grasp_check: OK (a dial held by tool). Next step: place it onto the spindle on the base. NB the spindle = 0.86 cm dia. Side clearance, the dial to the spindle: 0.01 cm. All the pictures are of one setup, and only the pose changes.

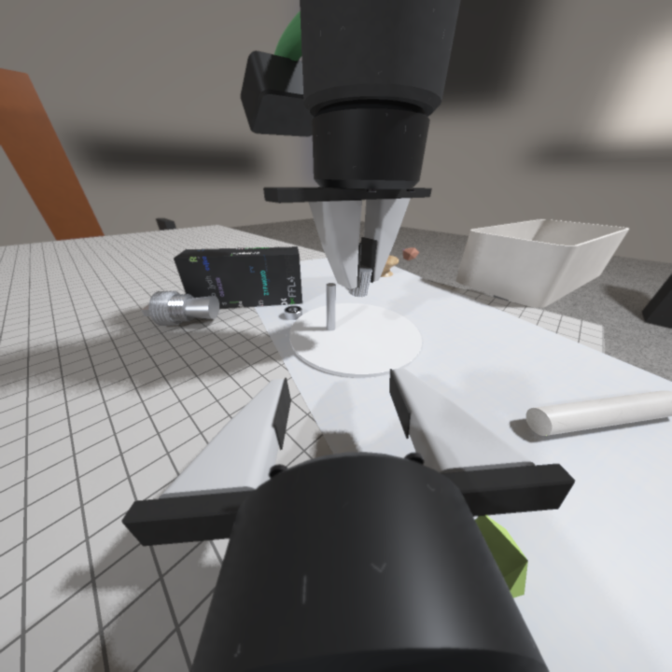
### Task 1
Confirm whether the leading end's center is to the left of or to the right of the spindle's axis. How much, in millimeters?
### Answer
22.0 mm right

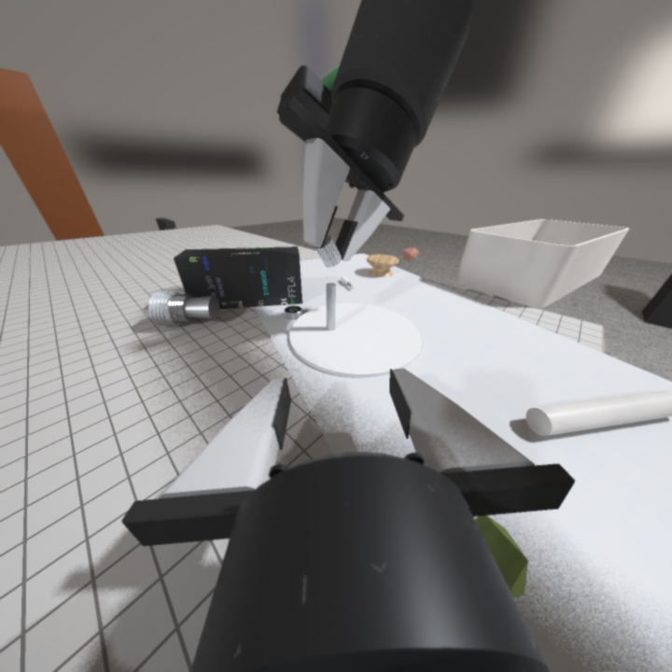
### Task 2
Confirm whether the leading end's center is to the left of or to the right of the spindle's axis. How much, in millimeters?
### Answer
1.7 mm right

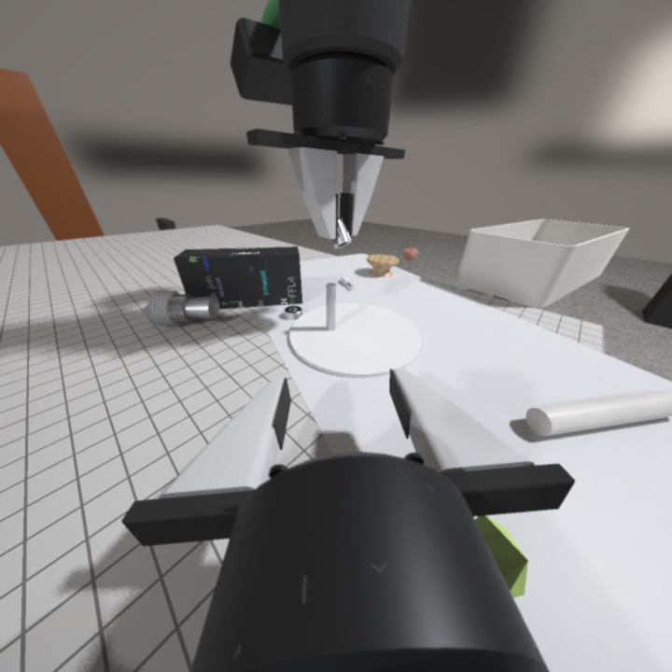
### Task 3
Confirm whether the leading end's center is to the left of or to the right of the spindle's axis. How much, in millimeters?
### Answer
9.2 mm right

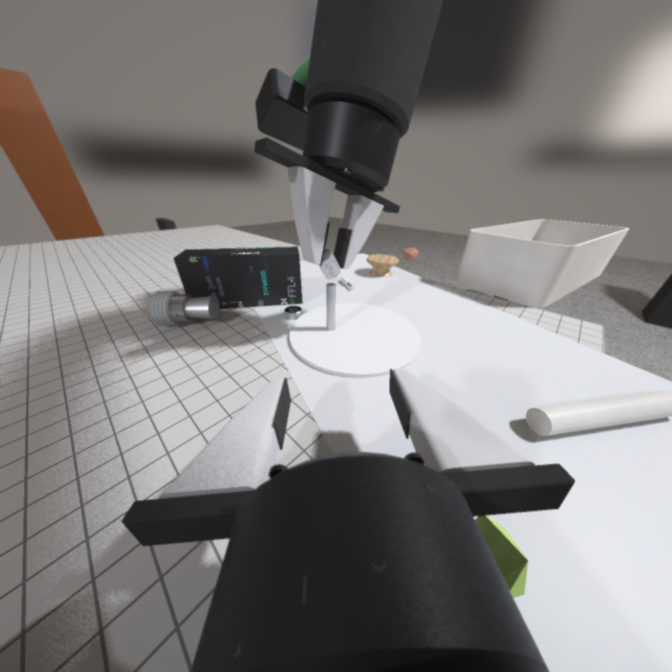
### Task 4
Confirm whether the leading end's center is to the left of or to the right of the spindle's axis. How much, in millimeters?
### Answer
1.6 mm right

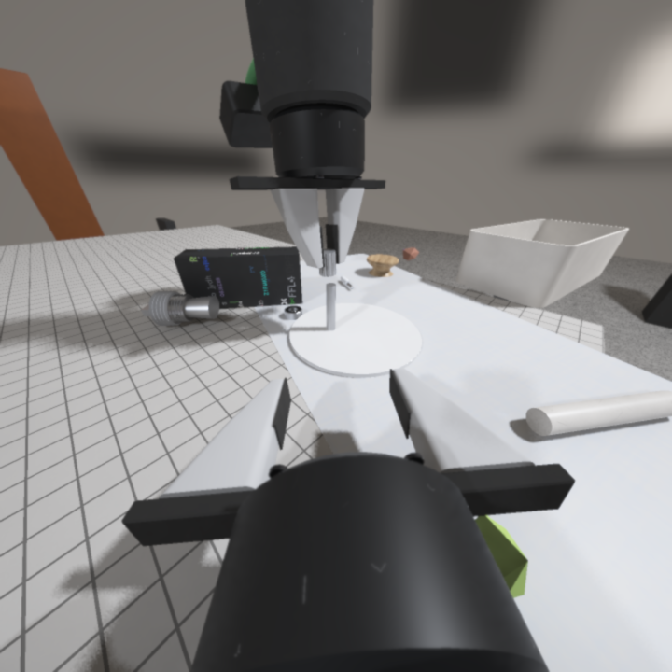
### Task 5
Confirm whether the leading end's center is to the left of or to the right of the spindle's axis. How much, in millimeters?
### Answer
2.7 mm left

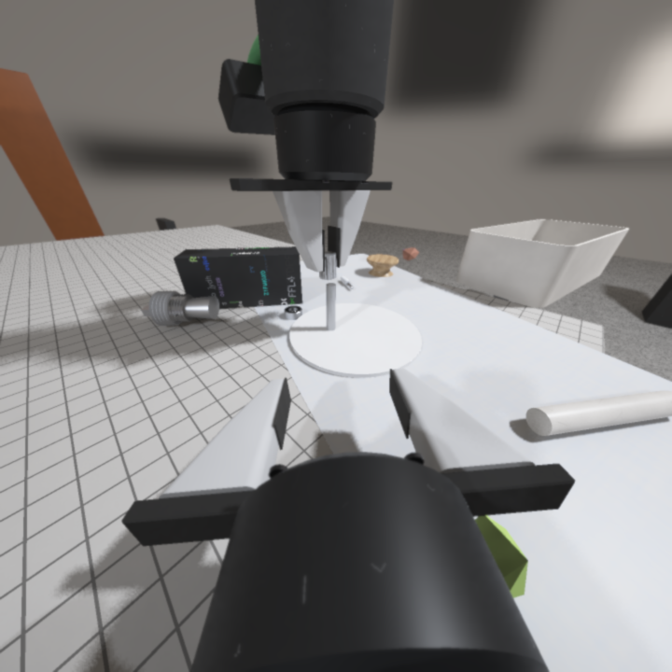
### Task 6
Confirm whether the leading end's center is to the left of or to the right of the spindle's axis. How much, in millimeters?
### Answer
2.5 mm left

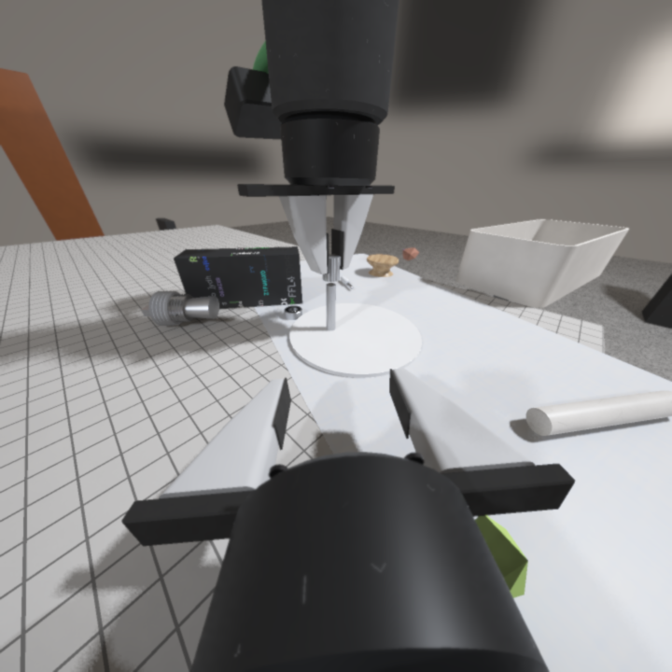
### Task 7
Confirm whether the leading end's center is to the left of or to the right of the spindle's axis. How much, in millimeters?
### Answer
0.0 mm

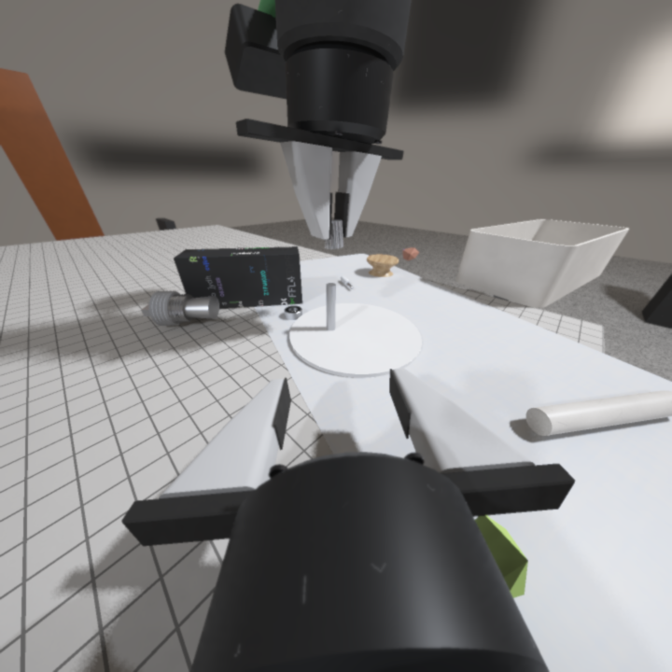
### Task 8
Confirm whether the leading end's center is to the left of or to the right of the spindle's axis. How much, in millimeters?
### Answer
2.7 mm right
